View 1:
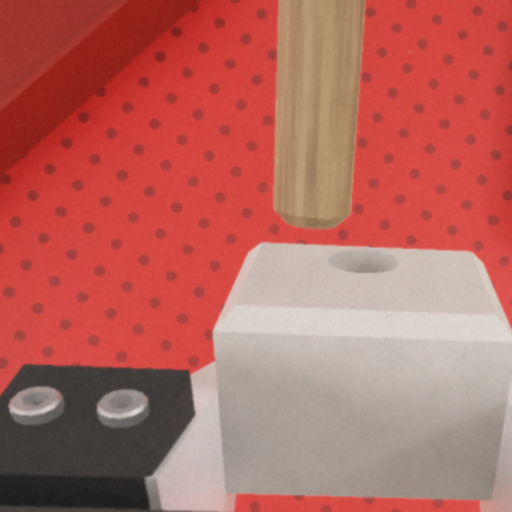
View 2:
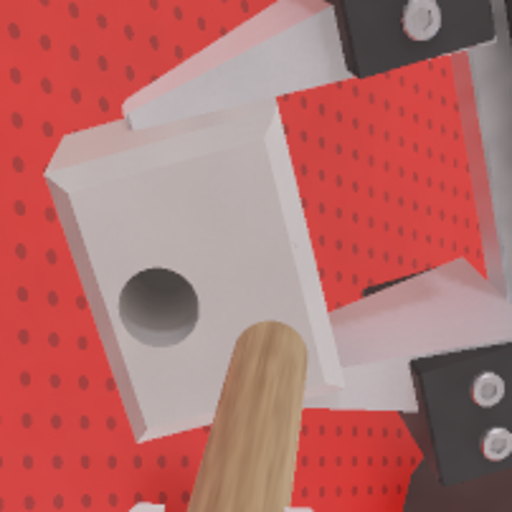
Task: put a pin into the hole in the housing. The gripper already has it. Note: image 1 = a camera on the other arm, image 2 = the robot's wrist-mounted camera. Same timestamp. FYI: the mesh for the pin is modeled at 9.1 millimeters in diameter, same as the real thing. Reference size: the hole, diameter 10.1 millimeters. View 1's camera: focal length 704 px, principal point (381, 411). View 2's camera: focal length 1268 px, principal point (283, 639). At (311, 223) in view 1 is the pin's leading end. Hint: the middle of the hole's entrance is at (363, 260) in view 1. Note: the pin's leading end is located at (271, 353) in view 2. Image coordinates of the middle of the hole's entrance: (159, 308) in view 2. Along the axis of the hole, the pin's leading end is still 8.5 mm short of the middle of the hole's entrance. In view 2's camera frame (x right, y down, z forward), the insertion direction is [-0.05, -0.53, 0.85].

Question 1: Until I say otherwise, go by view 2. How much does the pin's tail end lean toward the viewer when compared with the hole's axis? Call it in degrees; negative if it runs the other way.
1
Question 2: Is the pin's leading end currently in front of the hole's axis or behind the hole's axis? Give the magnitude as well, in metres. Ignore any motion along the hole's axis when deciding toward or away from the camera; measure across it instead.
Behind, 0.0027 m
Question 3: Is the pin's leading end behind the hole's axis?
Yes
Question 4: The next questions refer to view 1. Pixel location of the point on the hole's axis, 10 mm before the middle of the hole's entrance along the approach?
(366, 188)
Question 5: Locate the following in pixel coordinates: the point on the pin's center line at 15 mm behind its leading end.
(318, 85)
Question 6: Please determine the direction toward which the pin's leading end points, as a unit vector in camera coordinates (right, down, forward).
[-0.09, 0.90, 0.42]
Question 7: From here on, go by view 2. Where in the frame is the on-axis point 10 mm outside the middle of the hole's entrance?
(155, 334)
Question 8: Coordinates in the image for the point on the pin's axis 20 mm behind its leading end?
(259, 413)
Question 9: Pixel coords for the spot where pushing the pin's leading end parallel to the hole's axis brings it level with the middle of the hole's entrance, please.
(268, 331)
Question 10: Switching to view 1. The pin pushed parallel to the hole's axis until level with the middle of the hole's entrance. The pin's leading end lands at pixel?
(311, 291)
